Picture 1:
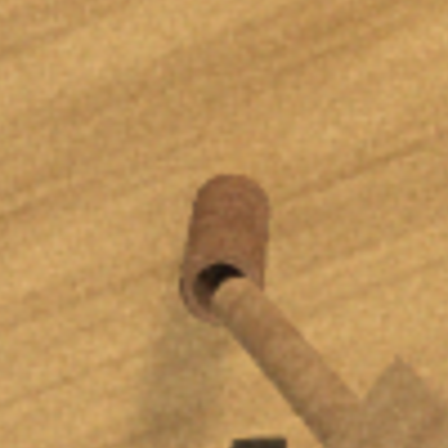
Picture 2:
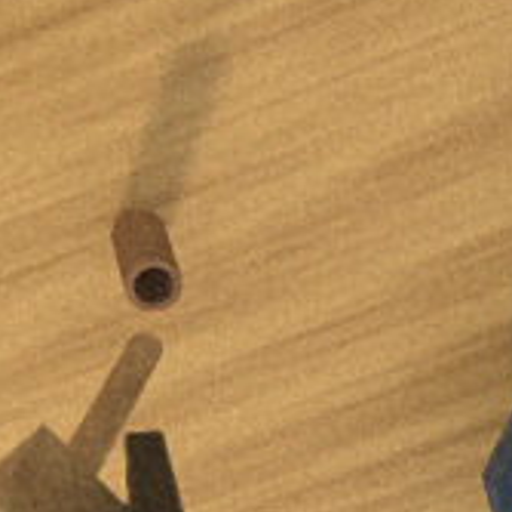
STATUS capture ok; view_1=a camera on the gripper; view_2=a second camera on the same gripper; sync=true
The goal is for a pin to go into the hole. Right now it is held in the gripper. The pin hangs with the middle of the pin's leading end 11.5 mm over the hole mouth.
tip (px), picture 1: [237, 301]
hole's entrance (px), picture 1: [221, 288]
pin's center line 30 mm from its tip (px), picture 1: [349, 433]
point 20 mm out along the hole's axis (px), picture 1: [208, 382]
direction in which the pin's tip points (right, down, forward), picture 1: [-0.27, -0.28, 0.92]
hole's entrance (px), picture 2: [153, 285]
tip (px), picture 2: [145, 347]
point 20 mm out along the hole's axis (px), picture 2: [171, 346]
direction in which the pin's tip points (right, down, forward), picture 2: [0.39, -0.38, 0.84]
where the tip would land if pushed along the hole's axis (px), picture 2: [136, 312]
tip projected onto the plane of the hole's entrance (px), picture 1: [243, 250]

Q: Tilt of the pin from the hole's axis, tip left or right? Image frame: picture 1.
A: left

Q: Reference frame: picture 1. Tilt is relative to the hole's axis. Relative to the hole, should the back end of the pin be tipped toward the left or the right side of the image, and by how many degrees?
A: Toward the left side, 19.0 degrees

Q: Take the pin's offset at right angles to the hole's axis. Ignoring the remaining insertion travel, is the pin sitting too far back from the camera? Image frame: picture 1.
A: No.

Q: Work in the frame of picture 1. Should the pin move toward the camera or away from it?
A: away

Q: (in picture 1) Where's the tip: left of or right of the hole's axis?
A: right

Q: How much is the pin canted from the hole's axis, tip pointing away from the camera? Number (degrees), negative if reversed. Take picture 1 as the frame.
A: 5.8
